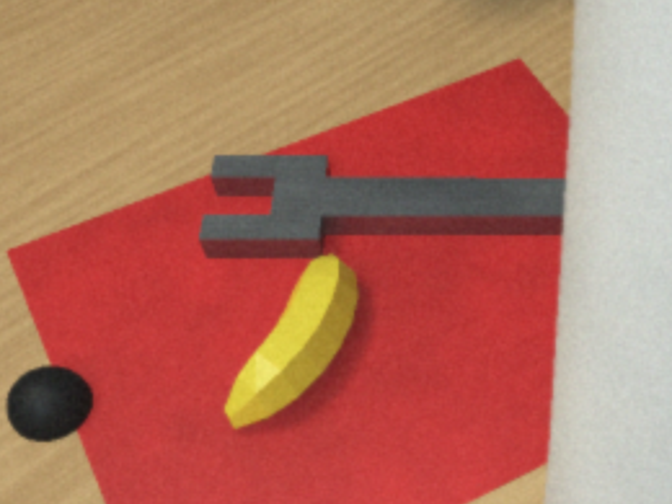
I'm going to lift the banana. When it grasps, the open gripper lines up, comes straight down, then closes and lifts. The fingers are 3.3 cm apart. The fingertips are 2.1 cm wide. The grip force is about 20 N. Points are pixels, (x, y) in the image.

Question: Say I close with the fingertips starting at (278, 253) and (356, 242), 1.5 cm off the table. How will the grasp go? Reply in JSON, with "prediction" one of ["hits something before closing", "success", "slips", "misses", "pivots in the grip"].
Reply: {"prediction": "slips"}
